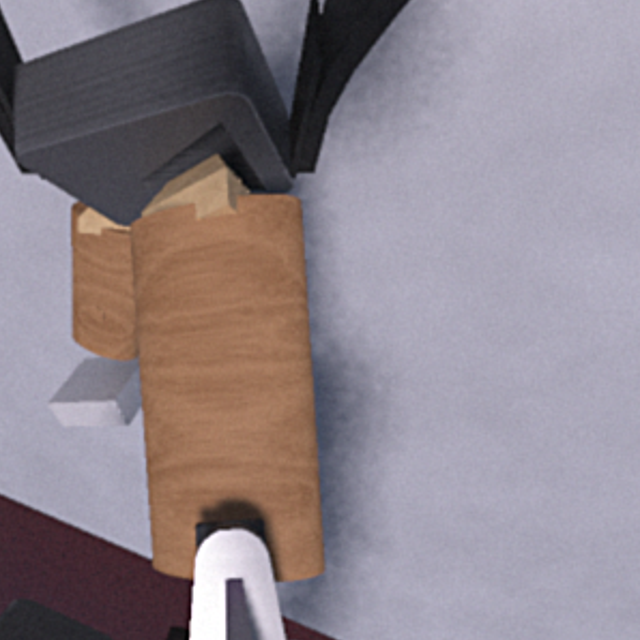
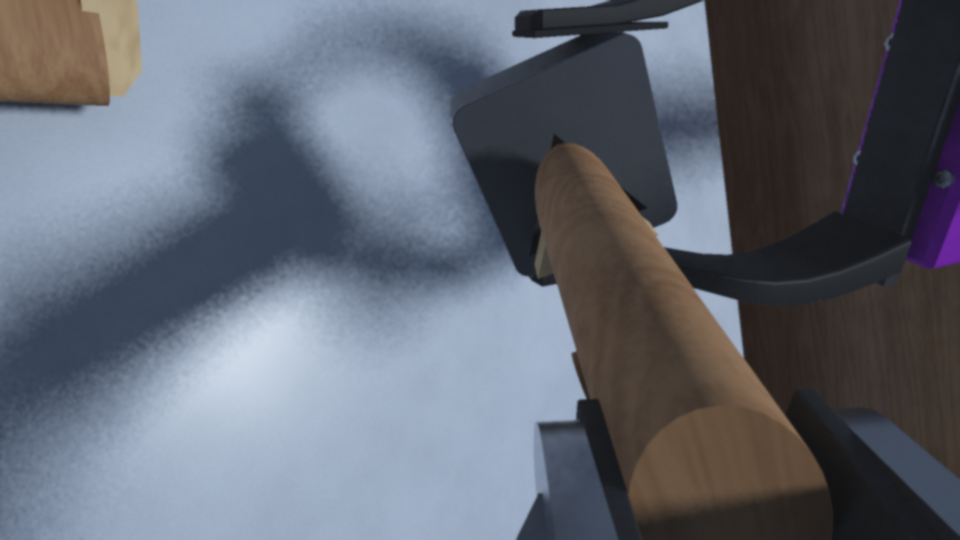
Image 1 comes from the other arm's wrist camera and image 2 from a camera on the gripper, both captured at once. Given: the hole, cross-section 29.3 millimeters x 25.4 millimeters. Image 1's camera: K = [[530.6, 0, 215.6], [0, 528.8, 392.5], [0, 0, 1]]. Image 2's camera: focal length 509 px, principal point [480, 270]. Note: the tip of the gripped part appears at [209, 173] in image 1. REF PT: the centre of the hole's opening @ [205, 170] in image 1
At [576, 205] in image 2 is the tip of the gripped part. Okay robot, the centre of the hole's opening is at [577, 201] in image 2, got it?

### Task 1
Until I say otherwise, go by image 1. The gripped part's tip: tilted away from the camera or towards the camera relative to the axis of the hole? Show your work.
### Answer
If it were straight, the gripped part would be seen about 64° from end-on
It's seen about 68° from end-on
Its rear end leans 68 - 64 = 4° away from the camera, so its tip points towards the camera
So: towards

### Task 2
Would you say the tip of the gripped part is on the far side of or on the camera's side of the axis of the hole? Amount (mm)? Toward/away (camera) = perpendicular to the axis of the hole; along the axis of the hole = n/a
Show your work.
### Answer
Image 1: tip at [209, 173], hole at [205, 170]
Image 2: tip at [576, 205], hole at [577, 201]
Let g be the gap along the axis, d the offset away from image 1's camera, and s the offset to the right in image 1
s ≈ 0.6 mm
In image 1 it looks 0.6 mm out along the axis: 0.9 g + 0.44 d = 0.6
In image 2 it looks -0.6 mm across the axis (right is positive): -0.84 d - 0.54 s = -0.6
Solving: g = 0.5 mm, d = 0.3 mm
So: 0.3 mm to the far side

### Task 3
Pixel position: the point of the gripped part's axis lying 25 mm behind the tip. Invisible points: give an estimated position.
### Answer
[217, 300]

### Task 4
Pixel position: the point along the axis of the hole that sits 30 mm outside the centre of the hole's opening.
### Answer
[215, 321]

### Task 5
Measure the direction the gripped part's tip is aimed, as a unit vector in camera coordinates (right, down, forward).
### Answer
[-0.07, -1.00, -0.01]

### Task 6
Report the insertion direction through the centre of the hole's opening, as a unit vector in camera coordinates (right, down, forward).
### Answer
[-0.07, -1.00, 0.06]

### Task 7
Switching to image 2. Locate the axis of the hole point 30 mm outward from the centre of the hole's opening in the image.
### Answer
[621, 268]

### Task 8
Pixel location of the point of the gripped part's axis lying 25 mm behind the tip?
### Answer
[601, 259]

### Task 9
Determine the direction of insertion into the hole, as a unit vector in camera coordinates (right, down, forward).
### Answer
[-0.09, -0.50, 0.86]

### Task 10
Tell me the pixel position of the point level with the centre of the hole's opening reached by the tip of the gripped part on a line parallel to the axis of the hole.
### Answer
[575, 204]

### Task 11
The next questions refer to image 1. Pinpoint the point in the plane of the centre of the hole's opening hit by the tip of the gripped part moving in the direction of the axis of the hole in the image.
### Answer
[209, 171]

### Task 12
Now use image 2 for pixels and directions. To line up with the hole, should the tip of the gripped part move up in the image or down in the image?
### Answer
up
